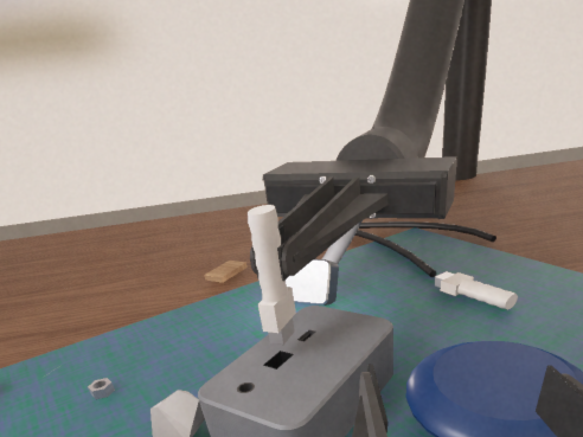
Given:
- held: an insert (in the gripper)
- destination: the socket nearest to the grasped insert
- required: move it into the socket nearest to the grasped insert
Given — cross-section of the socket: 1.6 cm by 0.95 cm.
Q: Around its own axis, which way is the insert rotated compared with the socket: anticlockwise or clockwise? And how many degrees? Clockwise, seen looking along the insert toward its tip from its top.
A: anticlockwise, 11 degrees

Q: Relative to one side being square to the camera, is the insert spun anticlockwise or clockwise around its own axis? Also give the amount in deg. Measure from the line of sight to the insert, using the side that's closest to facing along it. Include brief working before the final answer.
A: Across its tip, its midline runs from [276, 337] to [288, 338]
Square to the camera, that would run from [275, 338] to [289, 336]
So it's rolled about 30° clockwise
Answer: clockwise, 30 degrees

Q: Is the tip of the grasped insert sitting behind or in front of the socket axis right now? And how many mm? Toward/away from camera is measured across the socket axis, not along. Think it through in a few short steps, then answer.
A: Tip at [282, 337], socket at [278, 359]
Gap along the axis ≈ 9.7 mm
Pushed straight in, it lands at [285, 353]
Its miss has a component of 5.3 px away from the viewer
Scale that way ≈ 0.97 px/mm
Offset = 5.3 / 0.97 = 5.5 mm
Answer: behind, 5.5 mm

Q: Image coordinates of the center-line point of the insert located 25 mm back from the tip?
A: [275, 294]

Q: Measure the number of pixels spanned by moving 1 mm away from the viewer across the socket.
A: 1.0

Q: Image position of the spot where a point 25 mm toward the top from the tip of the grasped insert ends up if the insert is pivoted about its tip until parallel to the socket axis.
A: [275, 294]

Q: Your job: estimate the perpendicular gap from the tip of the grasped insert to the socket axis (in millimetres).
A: 6.9 mm
